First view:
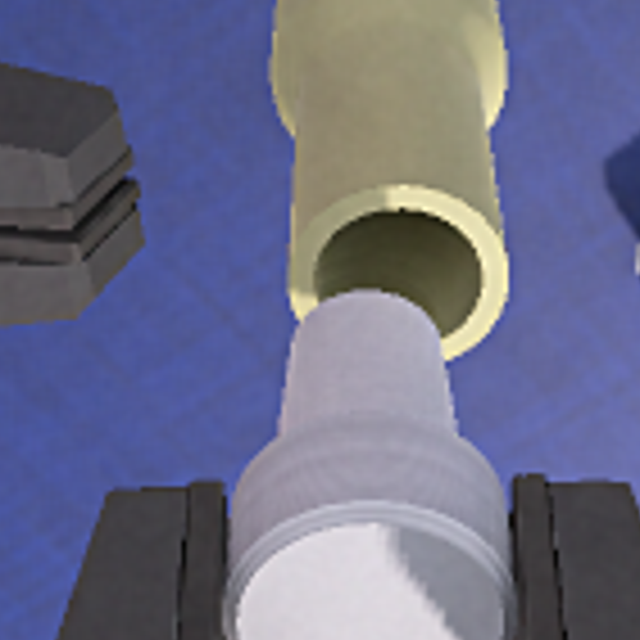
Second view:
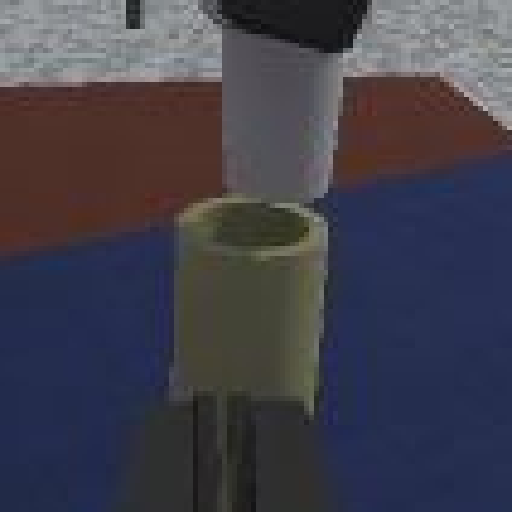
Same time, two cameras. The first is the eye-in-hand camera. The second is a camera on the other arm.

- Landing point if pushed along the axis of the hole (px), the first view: (365, 308)
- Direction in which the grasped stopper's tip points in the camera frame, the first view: [-0.01, -0.49, 0.87]
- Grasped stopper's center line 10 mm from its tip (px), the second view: (281, 99)
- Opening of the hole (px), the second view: (252, 224)
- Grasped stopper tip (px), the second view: (276, 183)
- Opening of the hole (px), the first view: (398, 281)
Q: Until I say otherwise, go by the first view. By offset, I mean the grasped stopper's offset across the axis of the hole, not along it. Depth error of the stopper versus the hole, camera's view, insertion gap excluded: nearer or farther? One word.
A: farther
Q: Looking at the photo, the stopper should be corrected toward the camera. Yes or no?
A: Yes
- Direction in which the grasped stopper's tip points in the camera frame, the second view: [-0.04, 0.93, 0.38]
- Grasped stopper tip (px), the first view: (366, 353)
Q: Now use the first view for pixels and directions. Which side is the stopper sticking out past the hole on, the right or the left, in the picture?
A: left
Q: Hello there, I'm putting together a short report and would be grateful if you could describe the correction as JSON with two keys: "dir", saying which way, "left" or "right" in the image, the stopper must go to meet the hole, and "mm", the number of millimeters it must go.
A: {"dir": "right", "mm": 2.7}
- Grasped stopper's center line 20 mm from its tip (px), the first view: (368, 519)
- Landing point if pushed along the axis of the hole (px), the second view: (273, 235)
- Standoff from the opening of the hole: 6.5 mm
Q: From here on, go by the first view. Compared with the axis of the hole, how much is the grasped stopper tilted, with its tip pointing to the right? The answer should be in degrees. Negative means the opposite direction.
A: 0
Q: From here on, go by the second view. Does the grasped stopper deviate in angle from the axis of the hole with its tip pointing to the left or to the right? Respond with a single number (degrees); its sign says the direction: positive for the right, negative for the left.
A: 0
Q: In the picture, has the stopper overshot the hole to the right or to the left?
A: It has overshot to the right.
